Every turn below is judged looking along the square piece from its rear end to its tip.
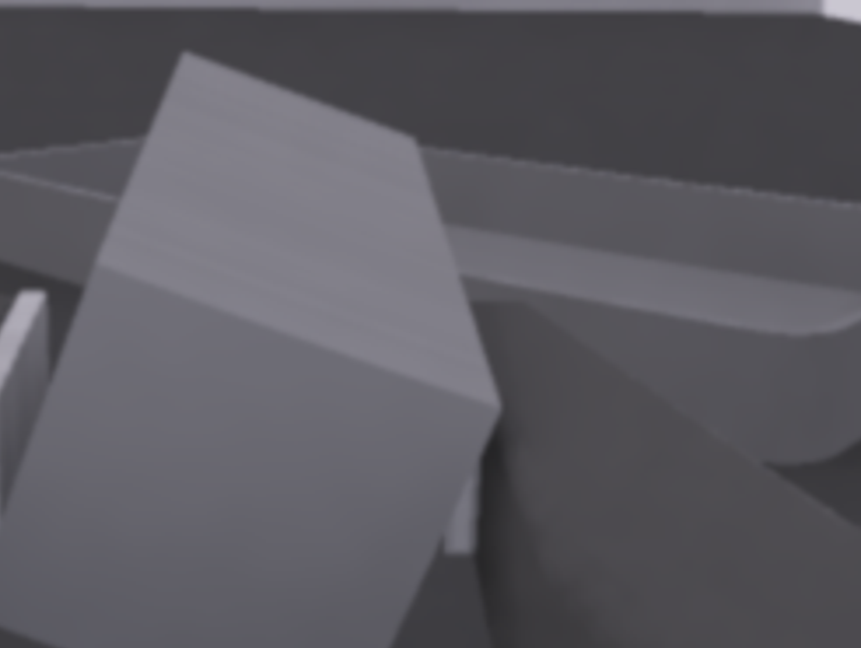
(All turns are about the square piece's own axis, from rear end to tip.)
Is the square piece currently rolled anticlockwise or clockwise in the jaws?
Clockwise
